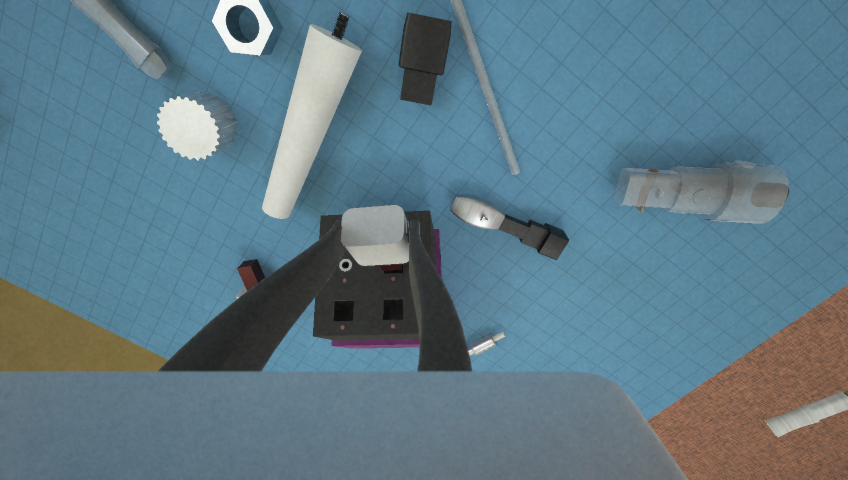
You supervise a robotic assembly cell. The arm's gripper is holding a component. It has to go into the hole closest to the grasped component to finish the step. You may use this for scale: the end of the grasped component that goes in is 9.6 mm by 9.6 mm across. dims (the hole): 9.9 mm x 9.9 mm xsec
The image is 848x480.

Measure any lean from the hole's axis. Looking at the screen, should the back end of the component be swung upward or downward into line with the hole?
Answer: downward
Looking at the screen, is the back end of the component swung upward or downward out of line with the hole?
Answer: upward
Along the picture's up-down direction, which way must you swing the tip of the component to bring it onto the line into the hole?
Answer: Upward
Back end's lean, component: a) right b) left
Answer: b
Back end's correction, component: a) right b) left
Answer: a
